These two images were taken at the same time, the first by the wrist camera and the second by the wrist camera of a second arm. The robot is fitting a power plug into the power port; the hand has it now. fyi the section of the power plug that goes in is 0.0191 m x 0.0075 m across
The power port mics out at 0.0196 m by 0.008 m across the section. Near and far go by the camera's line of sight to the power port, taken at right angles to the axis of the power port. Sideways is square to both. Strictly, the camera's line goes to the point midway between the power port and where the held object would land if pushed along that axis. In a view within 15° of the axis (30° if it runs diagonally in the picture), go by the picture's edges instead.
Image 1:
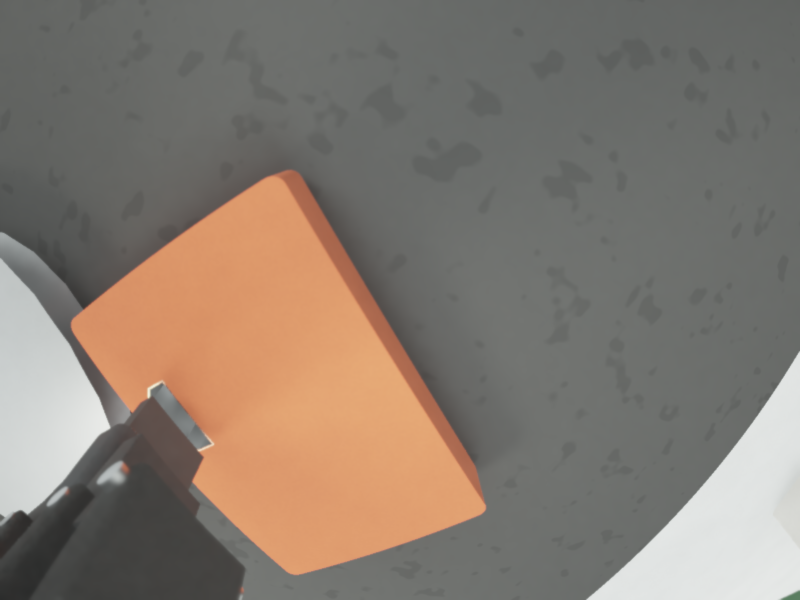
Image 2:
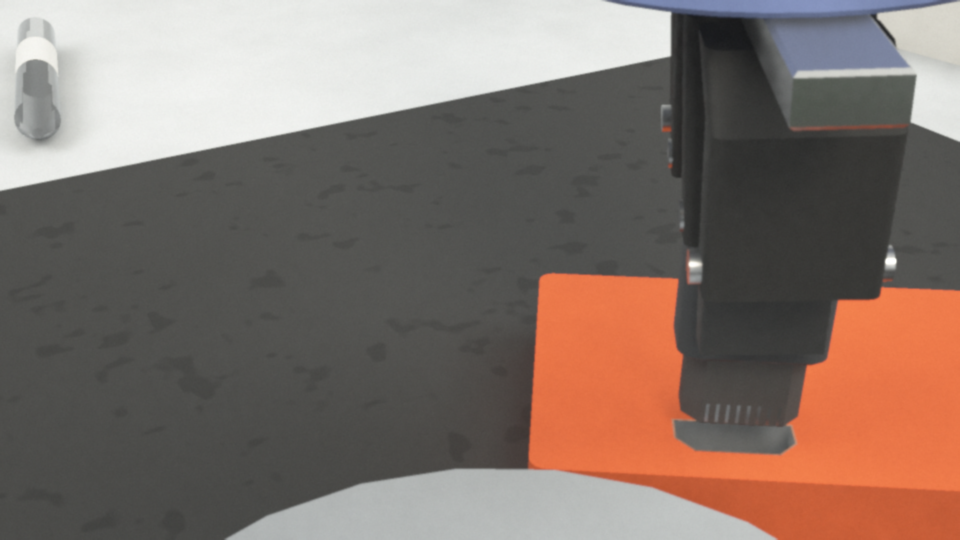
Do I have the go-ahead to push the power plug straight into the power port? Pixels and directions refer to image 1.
Yes. It's lined up and straight, so push it straight in.
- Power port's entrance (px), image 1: (176, 419)
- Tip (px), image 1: (168, 431)
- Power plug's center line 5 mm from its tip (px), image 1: (160, 444)
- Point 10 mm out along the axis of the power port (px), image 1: (160, 444)
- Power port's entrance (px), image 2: (734, 437)
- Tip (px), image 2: (738, 412)
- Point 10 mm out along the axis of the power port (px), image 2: (741, 388)
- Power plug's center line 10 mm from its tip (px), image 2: (745, 361)
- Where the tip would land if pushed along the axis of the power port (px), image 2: (734, 437)
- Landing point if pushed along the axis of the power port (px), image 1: (176, 419)
